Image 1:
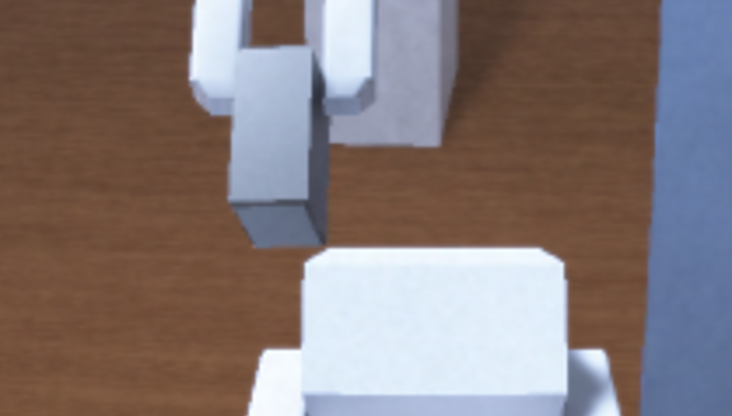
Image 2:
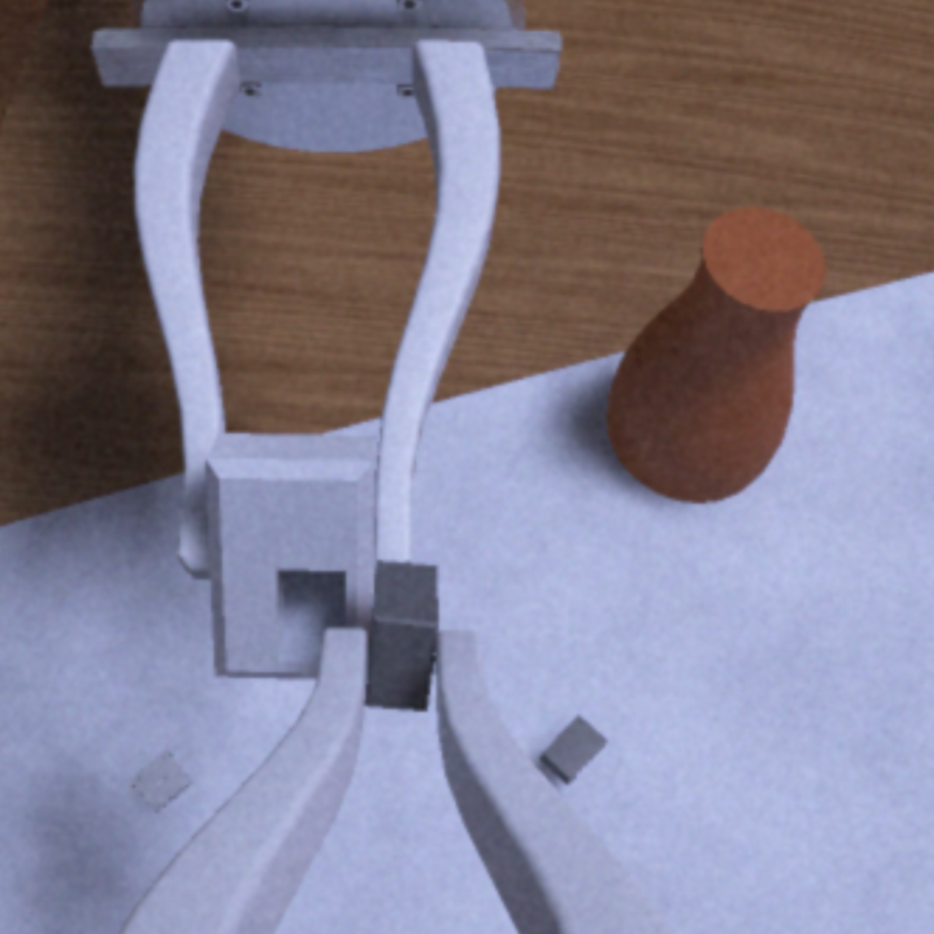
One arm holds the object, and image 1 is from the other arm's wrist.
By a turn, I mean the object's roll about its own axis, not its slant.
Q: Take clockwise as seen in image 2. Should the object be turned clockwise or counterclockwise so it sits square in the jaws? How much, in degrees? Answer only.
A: Counterclockwise, 5°
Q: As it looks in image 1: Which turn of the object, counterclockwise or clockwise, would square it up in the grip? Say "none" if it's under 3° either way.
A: Clockwise
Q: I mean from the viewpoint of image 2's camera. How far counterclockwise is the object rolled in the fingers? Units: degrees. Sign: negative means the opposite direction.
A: -5
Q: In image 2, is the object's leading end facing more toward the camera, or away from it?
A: Away
